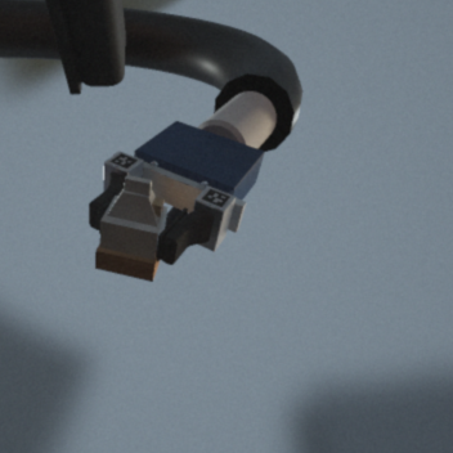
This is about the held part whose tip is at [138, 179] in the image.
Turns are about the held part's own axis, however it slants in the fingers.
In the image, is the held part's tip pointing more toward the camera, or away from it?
toward
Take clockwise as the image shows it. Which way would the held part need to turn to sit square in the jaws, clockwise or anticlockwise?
clockwise
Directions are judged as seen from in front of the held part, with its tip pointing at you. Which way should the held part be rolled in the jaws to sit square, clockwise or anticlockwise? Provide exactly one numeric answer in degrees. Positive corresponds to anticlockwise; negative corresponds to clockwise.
-17.3
